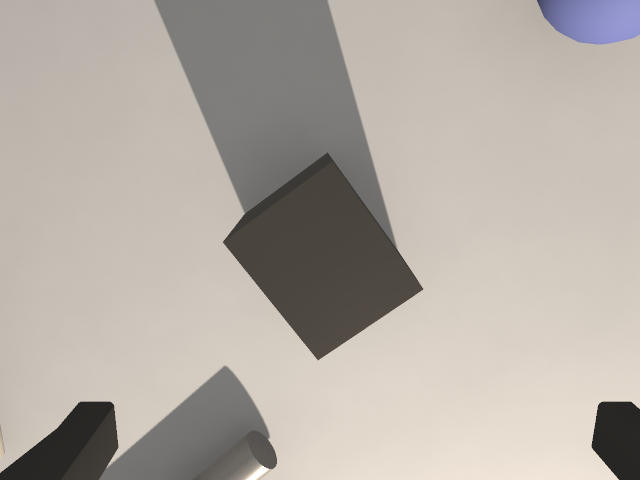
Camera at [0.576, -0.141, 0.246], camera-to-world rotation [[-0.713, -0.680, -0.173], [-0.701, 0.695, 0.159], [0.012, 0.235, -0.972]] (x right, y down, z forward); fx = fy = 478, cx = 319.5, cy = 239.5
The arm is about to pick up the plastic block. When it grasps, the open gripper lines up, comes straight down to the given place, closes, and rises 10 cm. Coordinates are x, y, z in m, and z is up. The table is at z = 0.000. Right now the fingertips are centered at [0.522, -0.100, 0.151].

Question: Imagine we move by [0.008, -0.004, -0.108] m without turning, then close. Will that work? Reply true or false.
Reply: true

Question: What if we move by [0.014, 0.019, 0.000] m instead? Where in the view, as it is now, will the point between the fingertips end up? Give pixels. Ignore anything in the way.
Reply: [255, 439]

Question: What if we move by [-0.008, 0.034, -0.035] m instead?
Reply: [289, 440]

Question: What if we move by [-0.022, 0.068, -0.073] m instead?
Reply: [258, 454]
